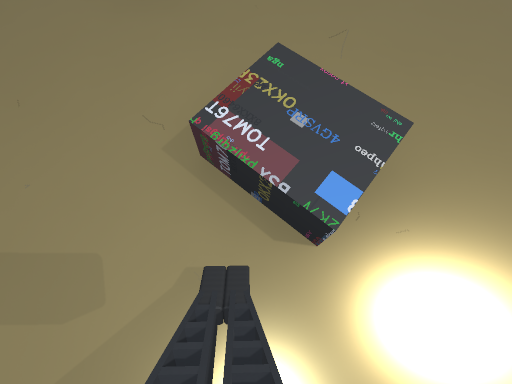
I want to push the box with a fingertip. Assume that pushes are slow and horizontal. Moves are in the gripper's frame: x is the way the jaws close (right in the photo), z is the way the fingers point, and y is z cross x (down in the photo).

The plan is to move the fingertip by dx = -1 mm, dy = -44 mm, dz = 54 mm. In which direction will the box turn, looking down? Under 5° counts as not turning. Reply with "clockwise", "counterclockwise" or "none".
clockwise

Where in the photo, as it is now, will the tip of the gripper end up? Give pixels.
[228, 141]

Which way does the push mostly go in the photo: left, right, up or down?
up

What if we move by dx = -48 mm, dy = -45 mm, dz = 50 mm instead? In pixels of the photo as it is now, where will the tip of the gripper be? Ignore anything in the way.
[138, 142]

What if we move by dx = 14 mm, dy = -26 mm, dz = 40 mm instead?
[256, 181]
